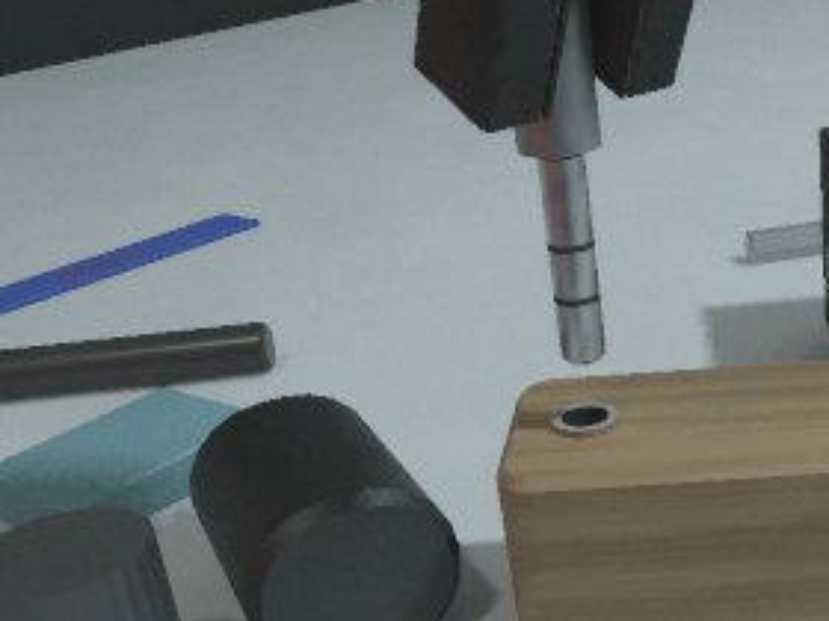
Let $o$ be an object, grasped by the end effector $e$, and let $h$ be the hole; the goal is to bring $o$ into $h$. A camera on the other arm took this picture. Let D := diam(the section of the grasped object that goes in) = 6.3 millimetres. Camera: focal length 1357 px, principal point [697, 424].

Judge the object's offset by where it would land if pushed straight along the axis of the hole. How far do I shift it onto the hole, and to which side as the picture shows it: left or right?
0.8 mm to the left
